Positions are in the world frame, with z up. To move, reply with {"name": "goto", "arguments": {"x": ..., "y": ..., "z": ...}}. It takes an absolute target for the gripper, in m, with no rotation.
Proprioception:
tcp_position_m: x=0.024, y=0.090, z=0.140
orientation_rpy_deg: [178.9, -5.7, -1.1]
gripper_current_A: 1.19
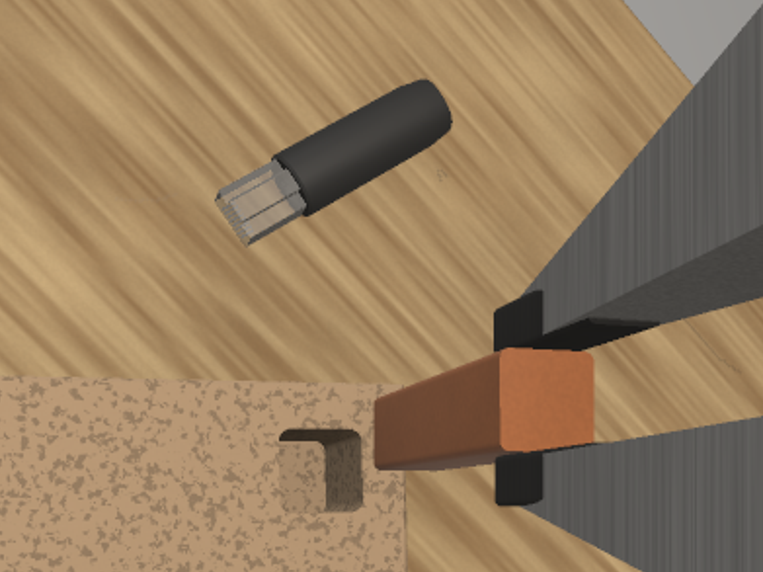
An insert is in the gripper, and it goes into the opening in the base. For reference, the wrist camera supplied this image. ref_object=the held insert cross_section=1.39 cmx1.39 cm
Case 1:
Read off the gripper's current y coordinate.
0.090
